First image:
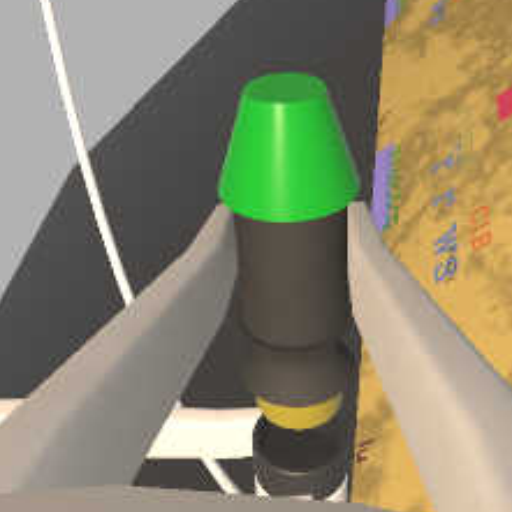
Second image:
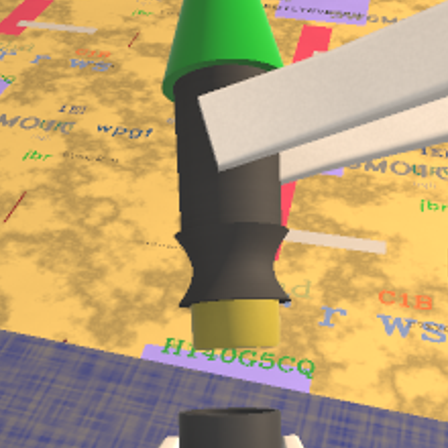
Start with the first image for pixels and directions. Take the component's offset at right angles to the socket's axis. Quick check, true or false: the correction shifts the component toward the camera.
False
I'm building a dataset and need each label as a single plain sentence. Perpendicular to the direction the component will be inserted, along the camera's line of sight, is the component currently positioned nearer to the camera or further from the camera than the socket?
It is positioned nearer to the camera.
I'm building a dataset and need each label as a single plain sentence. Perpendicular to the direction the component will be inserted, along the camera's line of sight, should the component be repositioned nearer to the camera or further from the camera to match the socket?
It should be repositioned further from the camera.
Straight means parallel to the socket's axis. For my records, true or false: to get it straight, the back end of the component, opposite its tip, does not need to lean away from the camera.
True
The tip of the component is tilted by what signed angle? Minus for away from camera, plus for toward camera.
+1.5°
